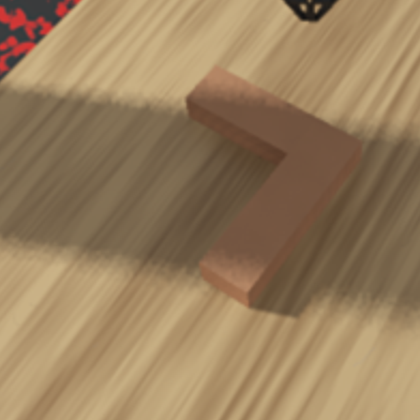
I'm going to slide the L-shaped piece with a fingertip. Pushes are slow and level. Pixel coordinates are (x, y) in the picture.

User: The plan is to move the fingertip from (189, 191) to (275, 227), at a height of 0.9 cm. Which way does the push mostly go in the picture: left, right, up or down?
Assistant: right

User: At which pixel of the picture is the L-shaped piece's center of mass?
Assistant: (271, 170)

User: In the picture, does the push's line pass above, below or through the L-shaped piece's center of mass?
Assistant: Below it

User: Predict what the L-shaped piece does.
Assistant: It slides, and turns counterclockwise by about 20° (seen from above).
